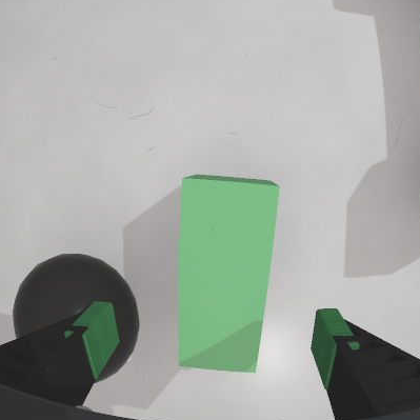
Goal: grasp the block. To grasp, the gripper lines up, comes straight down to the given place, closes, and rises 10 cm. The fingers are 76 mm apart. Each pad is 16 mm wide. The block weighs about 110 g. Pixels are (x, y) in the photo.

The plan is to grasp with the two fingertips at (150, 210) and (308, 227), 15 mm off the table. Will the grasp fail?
No.
